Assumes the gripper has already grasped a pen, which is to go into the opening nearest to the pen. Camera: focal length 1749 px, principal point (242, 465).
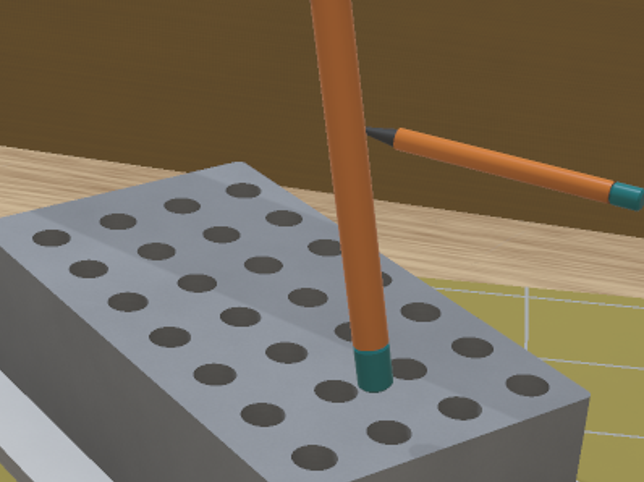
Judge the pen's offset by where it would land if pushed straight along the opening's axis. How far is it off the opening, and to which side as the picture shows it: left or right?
4.4 mm to the left
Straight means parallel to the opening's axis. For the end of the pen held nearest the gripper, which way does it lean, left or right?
left
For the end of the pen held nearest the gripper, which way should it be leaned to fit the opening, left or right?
right
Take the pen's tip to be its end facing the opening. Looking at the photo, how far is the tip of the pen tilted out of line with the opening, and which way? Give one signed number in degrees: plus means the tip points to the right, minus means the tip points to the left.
10°
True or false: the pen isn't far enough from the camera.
False
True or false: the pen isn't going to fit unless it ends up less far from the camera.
True
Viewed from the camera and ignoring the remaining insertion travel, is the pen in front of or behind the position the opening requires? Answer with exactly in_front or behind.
behind
